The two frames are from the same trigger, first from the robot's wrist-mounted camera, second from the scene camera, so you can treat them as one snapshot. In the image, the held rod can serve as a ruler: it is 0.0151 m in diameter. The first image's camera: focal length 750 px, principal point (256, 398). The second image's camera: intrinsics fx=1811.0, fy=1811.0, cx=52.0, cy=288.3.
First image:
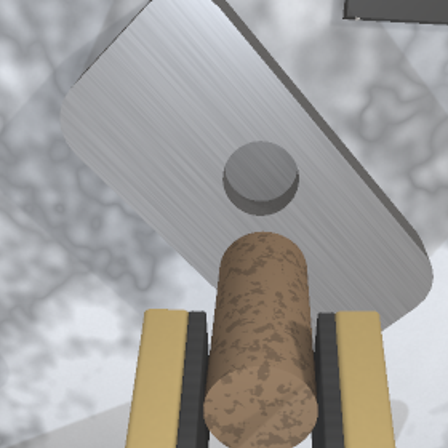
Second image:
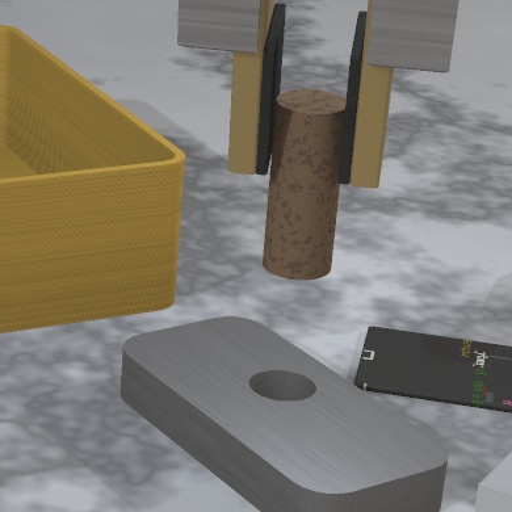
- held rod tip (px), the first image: (263, 272)
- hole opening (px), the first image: (260, 179)
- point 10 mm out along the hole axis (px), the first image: (260, 198)
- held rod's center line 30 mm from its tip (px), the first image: (261, 375)
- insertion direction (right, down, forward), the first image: [0.01, -0.59, 0.80]
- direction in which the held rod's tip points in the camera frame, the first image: [0.02, -0.62, 0.79]
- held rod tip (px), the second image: (296, 265)
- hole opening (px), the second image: (282, 385)
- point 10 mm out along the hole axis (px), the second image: (286, 346)
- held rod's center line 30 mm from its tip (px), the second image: (308, 138)
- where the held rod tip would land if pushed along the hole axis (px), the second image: (283, 394)
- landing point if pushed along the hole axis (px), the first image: (263, 200)

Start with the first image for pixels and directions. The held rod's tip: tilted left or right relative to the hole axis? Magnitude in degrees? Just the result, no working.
0°

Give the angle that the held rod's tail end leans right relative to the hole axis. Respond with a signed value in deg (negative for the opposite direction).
0

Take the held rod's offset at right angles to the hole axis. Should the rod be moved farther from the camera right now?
No

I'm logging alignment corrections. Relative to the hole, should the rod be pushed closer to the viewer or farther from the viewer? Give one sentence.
It should be pushed closer to the viewer.

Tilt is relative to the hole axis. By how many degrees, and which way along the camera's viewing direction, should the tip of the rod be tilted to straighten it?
2° away from the camera

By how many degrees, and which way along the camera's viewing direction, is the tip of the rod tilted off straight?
2° toward the camera

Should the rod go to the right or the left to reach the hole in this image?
The left

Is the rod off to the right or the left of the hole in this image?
The right

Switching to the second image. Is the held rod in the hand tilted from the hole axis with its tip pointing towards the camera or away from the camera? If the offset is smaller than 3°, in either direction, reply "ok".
ok
